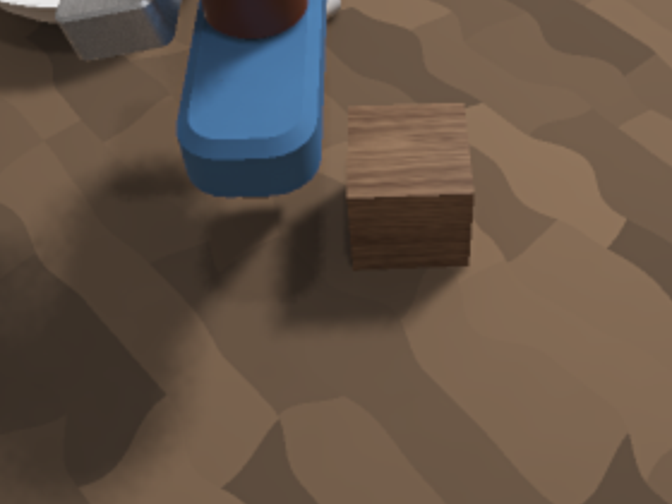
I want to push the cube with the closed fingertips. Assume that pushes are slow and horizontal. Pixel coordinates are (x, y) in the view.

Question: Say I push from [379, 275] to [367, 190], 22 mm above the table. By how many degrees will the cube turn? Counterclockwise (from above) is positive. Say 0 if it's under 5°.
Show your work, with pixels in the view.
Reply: In the view, it goes mostly up.
The center of mass is at [408, 186]. Projected to the push's height, it's at [408, 193].
The push's line passes left of the center of mass.
Pushing up, left of the center of mass, turns it clockwise.
Answer: -38
